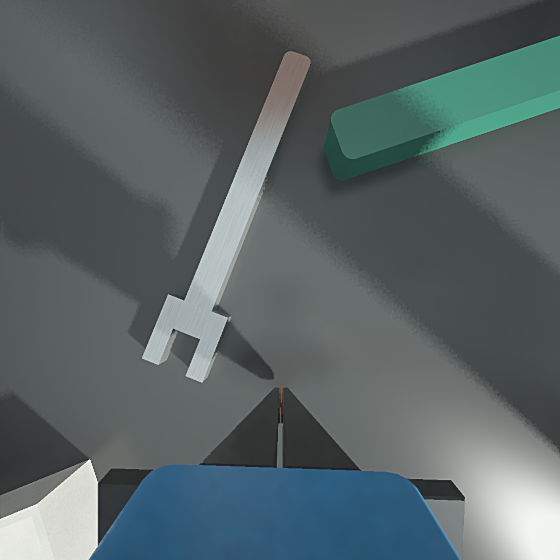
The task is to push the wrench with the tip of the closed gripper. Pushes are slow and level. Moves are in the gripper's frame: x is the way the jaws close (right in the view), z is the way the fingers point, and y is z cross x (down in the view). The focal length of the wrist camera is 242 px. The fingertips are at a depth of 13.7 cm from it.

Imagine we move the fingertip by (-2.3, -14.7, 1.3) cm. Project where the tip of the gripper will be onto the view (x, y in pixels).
(249, 139)

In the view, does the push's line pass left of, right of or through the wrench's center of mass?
Right of it

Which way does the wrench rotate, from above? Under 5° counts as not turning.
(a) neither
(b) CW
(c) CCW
c

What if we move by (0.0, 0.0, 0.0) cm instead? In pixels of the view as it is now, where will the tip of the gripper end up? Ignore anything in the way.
(281, 390)

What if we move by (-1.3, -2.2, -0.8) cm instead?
(256, 355)

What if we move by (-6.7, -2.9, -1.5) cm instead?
(149, 344)
